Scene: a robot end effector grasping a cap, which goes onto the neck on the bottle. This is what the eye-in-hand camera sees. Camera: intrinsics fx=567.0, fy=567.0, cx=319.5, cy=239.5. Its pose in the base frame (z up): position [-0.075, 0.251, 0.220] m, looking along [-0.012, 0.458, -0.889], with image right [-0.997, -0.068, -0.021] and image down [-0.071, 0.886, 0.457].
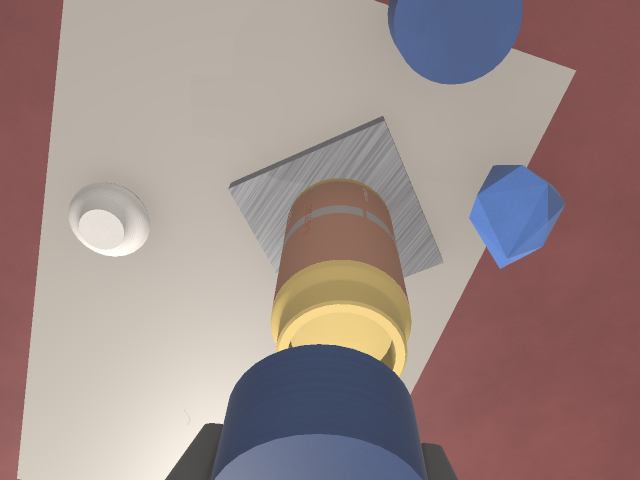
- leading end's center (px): (320, 419)
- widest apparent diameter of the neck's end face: 127 px
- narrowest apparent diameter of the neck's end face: 100 px
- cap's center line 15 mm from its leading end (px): (319, 465)
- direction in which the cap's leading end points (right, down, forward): [0.01, -0.44, 0.90]
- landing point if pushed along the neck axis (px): (323, 323)
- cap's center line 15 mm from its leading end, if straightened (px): (319, 466)
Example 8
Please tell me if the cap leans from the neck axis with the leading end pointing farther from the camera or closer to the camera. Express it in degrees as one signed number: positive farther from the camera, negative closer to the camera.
1.1
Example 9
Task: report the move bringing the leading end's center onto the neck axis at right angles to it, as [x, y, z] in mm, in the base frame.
[-7.2, 13.5, 0.0]
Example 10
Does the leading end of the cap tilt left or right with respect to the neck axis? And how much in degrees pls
left, 0.6°
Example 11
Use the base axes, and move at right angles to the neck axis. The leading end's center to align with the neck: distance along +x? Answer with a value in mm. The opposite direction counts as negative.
-7.2
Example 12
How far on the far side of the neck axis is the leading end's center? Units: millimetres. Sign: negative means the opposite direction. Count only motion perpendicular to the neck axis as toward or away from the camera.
-14.0
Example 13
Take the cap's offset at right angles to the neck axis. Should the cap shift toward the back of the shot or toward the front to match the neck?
Toward the back
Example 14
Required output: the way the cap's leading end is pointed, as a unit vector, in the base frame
[0.01, 0.02, -1.00]
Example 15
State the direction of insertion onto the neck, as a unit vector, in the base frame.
[0.00, 0.00, -1.00]
